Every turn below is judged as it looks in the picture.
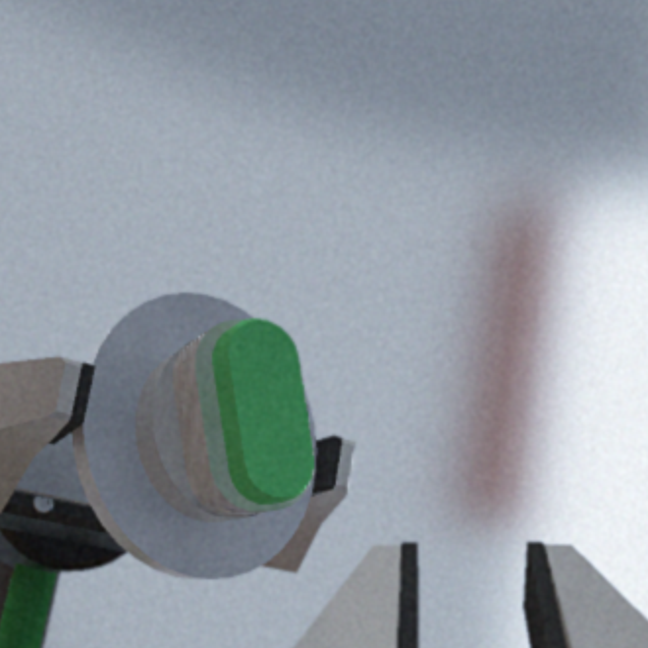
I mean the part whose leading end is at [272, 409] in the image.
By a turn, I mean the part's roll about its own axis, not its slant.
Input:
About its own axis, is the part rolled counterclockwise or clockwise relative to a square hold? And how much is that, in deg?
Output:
20° counterclockwise
